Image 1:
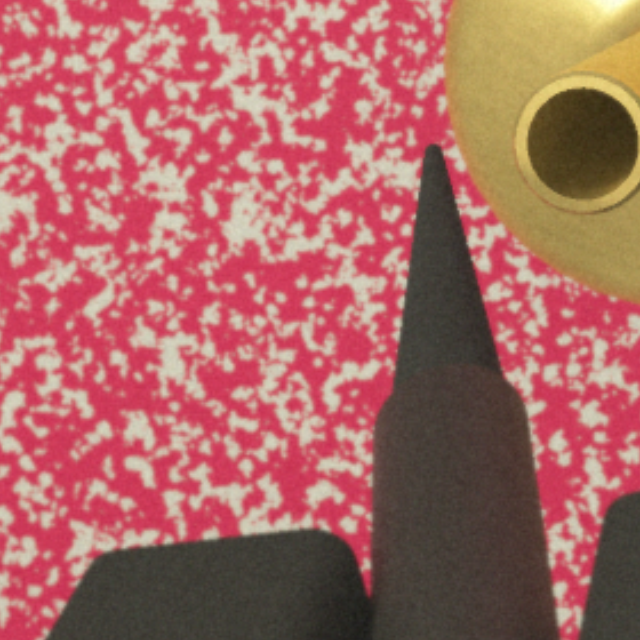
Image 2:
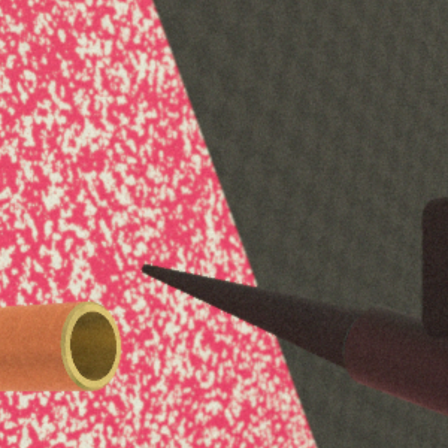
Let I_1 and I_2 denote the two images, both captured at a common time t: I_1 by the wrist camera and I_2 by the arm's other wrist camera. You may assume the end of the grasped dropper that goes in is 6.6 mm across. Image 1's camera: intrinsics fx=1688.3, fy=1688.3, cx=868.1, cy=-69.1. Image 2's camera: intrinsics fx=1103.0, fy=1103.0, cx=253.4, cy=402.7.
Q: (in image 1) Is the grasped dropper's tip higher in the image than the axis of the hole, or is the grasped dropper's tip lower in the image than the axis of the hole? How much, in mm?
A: Higher, 0.5 mm
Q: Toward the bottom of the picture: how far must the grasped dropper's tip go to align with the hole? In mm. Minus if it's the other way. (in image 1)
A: 0.5
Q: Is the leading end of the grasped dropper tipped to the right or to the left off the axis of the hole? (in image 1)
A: Left
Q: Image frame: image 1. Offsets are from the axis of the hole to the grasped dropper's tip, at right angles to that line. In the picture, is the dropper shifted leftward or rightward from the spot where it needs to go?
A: It's shifted leftward.
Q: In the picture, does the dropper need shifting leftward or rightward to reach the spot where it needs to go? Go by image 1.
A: It needs shifting rightward.
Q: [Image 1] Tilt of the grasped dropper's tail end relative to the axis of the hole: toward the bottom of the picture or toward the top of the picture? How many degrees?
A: Down, 12°
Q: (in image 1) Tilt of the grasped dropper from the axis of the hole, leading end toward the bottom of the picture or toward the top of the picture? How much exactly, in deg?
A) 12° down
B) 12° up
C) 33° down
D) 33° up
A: B
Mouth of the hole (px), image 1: (582, 143)
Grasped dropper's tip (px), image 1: (433, 151)
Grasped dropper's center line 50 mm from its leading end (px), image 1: (458, 536)
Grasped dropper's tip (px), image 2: (145, 268)
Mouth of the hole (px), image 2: (94, 346)
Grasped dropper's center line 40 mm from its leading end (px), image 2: (369, 344)
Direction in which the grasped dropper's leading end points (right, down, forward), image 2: [-0.64, -0.28, 0.72]
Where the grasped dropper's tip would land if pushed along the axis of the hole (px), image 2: (103, 272)
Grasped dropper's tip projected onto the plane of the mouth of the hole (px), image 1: (460, 137)
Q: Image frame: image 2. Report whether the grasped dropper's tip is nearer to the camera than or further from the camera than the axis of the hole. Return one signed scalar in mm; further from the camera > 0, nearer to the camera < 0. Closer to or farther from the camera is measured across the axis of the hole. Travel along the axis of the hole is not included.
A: 2.8
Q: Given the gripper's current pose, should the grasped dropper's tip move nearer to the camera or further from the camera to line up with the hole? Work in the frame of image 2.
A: Nearer
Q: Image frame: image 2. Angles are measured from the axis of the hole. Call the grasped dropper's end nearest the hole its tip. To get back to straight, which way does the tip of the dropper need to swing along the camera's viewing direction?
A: Toward the camera
